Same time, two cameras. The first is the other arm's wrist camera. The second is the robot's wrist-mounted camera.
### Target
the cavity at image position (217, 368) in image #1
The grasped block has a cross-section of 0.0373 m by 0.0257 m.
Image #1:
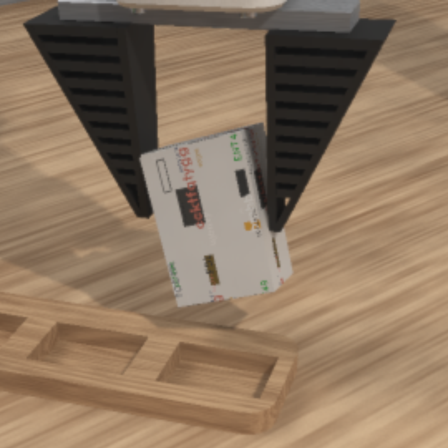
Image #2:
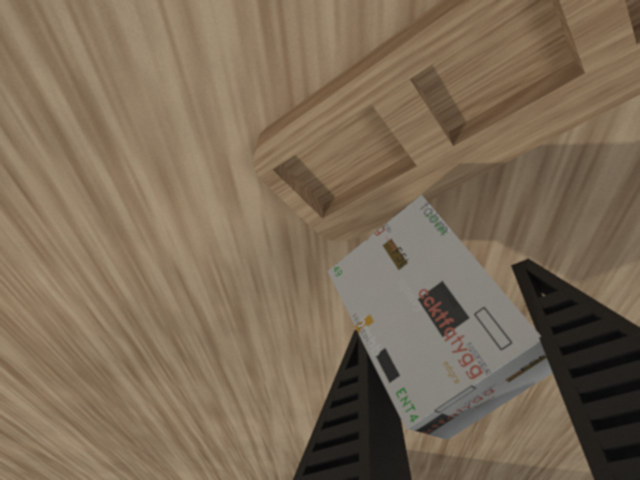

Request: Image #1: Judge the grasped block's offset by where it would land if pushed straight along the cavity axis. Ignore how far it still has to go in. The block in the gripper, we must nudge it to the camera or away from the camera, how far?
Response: To the camera, 25 mm.
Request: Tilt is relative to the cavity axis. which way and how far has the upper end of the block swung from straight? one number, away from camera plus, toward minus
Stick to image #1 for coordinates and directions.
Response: +17°
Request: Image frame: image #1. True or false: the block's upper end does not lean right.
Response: true
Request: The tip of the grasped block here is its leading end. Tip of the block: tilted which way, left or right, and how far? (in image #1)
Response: 13° to the right
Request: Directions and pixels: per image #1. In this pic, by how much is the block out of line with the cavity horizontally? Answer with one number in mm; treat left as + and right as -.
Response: -7 mm
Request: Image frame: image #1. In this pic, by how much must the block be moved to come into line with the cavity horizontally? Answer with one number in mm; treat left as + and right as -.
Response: +7 mm
